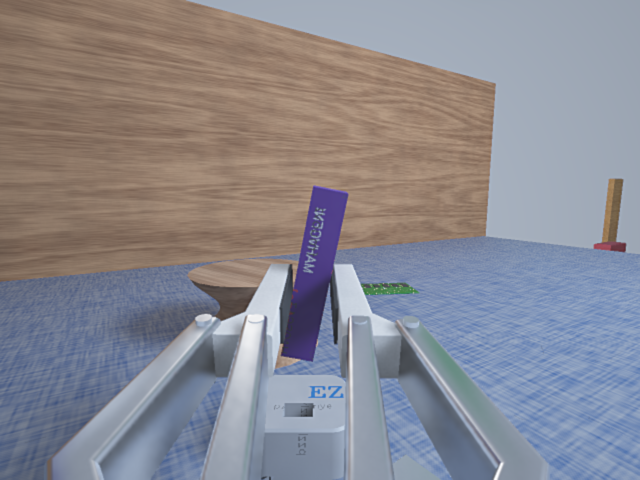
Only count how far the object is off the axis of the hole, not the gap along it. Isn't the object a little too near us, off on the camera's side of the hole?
Yes
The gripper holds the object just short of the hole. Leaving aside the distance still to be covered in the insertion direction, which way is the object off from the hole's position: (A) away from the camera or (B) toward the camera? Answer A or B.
B
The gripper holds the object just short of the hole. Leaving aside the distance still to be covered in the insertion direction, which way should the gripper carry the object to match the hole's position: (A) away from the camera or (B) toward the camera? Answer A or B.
A
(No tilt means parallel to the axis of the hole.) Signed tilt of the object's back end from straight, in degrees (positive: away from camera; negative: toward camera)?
-4.8°
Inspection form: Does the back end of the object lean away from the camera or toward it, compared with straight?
The back end leans 4.8° toward the camera.
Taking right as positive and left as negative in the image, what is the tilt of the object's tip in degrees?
-10.8°
